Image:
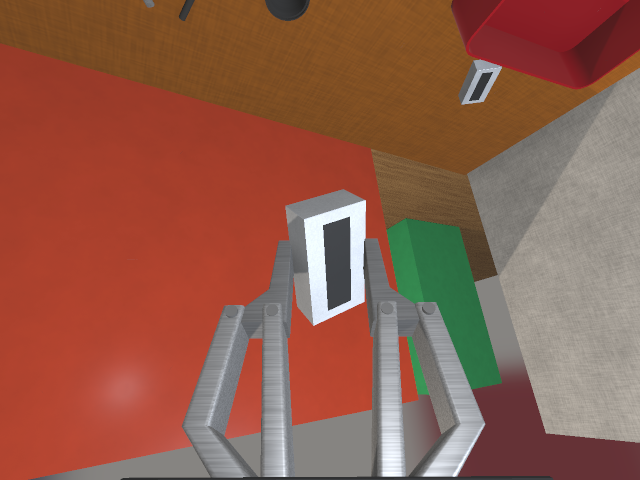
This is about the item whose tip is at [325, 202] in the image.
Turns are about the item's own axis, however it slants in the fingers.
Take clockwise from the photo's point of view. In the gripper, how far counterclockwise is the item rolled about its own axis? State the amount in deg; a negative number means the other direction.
+32
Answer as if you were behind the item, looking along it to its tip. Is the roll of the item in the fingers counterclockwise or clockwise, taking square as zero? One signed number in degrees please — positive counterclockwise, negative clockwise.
-32
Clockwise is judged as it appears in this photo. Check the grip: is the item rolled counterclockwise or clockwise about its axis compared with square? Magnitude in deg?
Counterclockwise, 32°
